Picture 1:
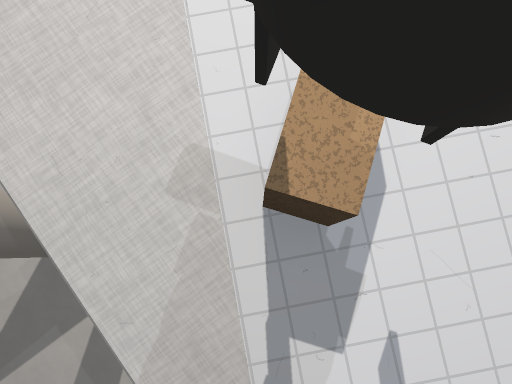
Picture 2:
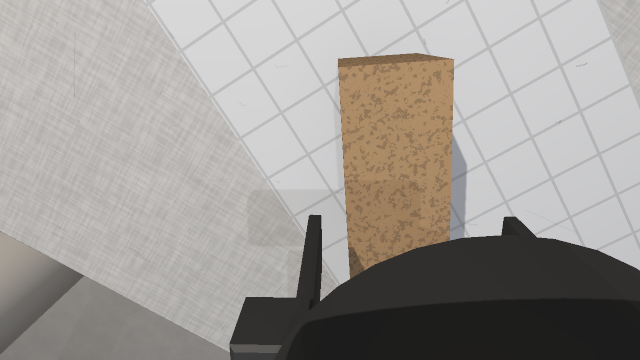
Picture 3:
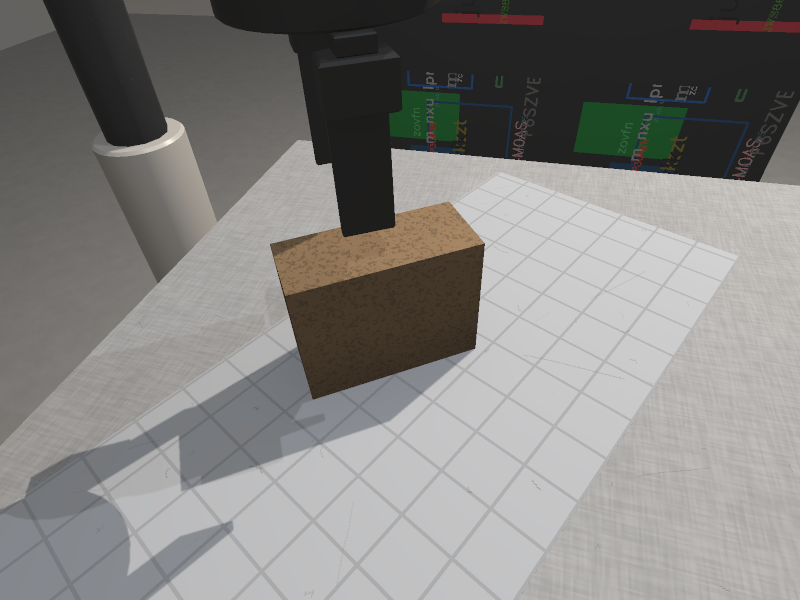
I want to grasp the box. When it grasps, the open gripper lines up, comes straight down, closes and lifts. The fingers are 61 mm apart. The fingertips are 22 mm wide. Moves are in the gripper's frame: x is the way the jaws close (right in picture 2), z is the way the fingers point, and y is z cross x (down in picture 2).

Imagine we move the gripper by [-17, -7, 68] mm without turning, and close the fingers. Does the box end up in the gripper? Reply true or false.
false

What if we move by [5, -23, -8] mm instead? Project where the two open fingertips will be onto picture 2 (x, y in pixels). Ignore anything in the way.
[336, 186] and [533, 187]

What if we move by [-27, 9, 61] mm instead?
[270, 203] and [395, 204]

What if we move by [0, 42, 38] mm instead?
[324, 288] and [457, 290]

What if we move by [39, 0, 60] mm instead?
[407, 187] and [536, 188]
